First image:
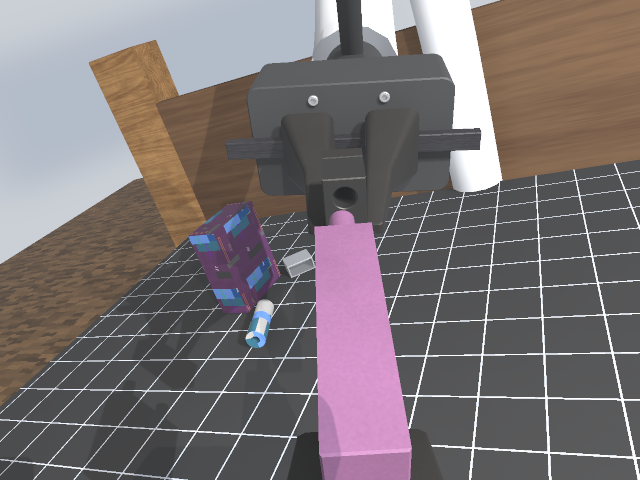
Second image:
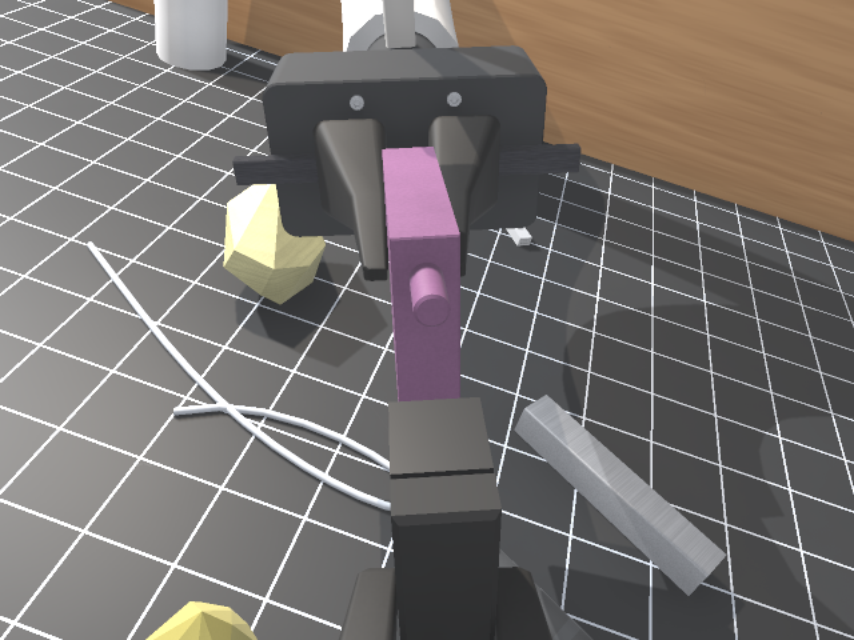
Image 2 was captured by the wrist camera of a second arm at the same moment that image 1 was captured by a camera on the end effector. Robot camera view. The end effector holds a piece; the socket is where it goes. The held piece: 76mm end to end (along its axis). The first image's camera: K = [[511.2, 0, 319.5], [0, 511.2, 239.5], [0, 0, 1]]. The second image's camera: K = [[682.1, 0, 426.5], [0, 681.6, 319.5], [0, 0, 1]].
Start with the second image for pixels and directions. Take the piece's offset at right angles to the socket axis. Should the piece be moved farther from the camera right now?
Yes

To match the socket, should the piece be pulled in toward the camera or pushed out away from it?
Pushed out

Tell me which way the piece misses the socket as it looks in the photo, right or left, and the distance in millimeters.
Right, 1.8 millimeters

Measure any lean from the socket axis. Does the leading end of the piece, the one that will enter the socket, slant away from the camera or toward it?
toward
